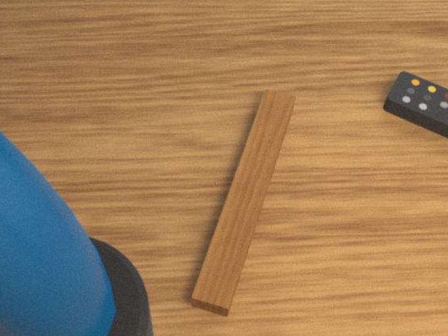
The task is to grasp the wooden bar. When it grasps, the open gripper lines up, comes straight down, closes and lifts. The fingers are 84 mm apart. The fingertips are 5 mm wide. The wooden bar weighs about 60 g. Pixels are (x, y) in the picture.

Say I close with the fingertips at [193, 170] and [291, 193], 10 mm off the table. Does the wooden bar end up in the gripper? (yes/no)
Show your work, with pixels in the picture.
Way in: clear.
The fingers overlap it by 6 mm from their tips.
Width at the pads: 28 mm
Once gripped, the pads press on it head-on.
Weight: about 60 g
Center of mass: [248, 191], 7 mm horizontally from the middle of where it's gripped
The pads can hold that.
Answer: yes
